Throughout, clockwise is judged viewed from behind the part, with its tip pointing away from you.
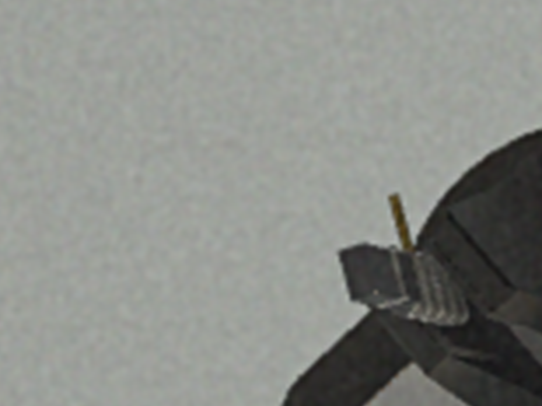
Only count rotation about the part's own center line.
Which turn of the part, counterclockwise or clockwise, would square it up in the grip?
clockwise

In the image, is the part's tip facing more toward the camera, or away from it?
toward
